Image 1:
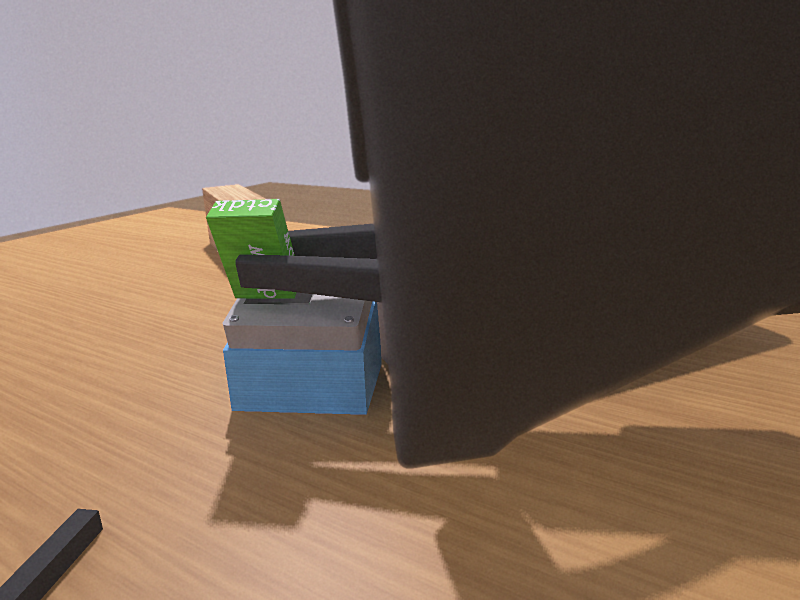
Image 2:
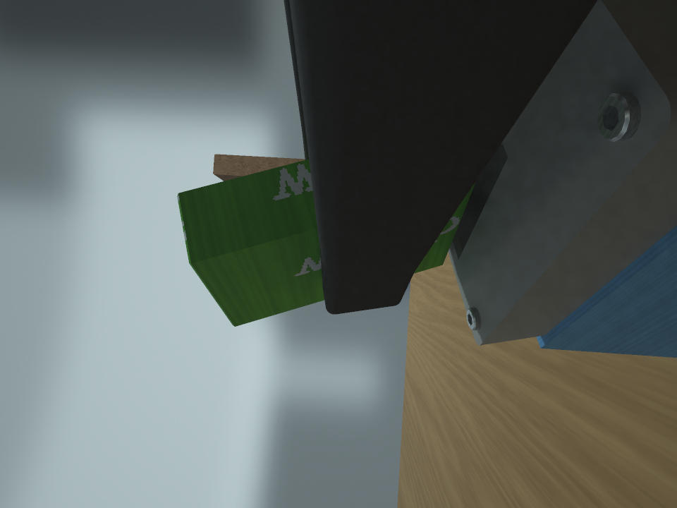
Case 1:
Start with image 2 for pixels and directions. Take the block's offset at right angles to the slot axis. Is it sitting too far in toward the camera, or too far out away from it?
Too far out away from it
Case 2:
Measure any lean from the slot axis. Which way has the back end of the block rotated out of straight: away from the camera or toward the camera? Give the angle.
Toward the camera, 3°
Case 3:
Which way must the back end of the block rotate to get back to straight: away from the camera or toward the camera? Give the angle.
Away from the camera, 3°
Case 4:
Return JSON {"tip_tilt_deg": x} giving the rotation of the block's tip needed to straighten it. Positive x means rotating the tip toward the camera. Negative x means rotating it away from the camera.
{"tip_tilt_deg": 3}
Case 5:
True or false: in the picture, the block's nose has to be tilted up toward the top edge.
False
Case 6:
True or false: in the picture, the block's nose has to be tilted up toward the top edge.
False
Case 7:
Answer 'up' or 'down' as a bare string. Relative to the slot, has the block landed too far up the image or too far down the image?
down
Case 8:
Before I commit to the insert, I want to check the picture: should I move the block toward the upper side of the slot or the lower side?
Move it toward the upper side in the picture.
